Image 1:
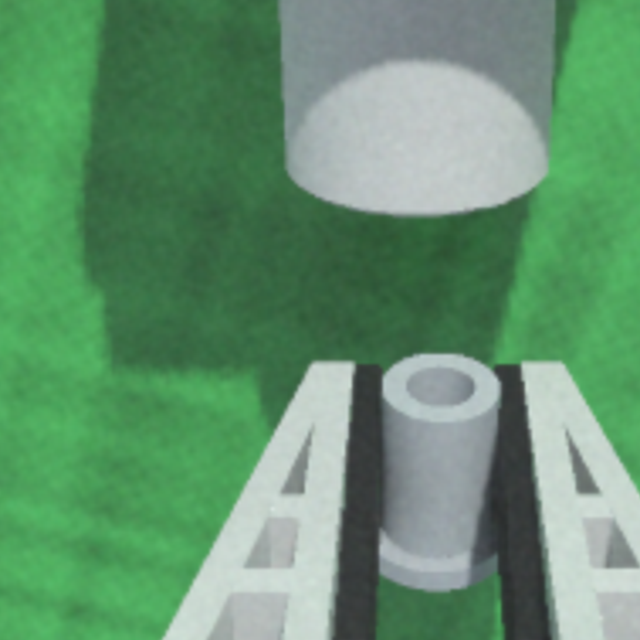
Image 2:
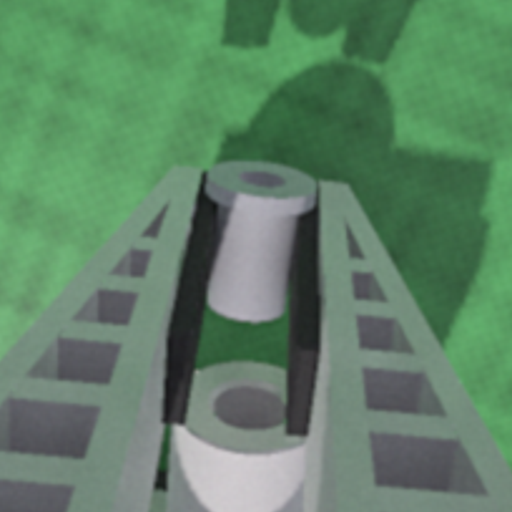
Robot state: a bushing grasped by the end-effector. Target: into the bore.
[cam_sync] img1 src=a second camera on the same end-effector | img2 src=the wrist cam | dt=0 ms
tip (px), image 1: [440, 386]
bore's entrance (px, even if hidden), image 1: [417, 164]
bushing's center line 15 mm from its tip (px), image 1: [435, 528]
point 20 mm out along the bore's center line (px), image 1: [418, 387]
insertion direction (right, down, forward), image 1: [0.00, -0.88, -0.47]
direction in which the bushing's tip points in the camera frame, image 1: [0.03, -0.83, -0.55]
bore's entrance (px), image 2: [250, 403]
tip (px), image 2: [246, 303]
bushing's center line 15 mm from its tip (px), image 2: [261, 188]
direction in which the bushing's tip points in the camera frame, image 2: [-0.14, 0.92, 0.37]
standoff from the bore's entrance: 17.8 mm
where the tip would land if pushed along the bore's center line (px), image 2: [234, 419]
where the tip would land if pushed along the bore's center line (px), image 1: [442, 183]
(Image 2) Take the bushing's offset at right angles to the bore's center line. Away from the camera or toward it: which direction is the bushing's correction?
Away from the camera.
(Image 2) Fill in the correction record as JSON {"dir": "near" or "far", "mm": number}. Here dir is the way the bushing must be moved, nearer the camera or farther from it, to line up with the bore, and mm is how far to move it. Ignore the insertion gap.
{"dir": "far", "mm": 3.8}
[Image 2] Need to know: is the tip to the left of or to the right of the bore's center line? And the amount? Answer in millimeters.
left, 1.8 mm
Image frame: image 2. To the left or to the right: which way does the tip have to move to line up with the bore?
right
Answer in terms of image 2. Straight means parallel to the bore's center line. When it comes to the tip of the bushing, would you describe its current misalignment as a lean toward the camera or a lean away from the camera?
Toward
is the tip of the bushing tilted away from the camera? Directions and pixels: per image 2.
no
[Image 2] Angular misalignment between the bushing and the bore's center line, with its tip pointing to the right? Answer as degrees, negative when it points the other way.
-1
